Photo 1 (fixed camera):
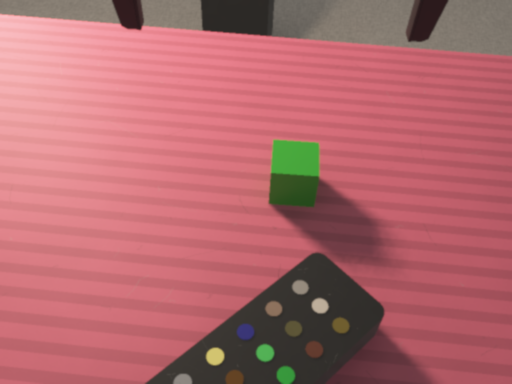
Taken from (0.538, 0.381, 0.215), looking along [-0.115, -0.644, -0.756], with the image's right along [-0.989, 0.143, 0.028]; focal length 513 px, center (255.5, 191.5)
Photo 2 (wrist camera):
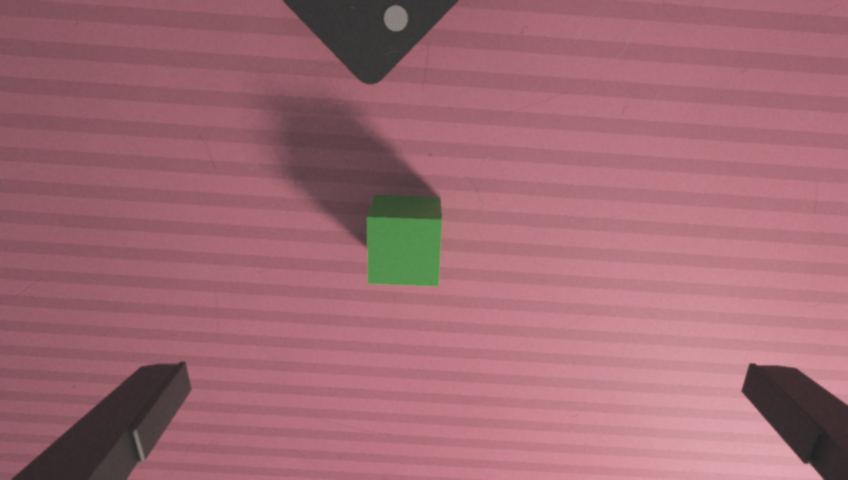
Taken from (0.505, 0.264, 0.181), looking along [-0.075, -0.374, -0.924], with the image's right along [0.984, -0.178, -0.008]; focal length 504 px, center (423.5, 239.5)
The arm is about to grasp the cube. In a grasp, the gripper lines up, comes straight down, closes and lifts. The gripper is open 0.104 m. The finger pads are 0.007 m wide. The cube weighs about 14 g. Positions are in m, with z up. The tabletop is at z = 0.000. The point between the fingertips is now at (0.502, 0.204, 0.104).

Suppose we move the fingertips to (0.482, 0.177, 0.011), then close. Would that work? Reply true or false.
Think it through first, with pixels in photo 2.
Open fingertips: (272, 286) and (545, 286)
Their height above the table: 0.011 m
Way in: clear.
Between the pads: nothing. They close 0.004 m to the side of it.
Answer: false

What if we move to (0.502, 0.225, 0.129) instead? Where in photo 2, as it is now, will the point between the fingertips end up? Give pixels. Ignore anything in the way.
(454, 368)

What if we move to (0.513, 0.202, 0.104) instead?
(525, 376)

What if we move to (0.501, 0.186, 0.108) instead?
(476, 466)

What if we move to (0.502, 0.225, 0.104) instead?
(447, 275)

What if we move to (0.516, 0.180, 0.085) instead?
(533, 398)

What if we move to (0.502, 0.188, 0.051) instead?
(461, 307)

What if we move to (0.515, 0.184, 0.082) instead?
(527, 377)
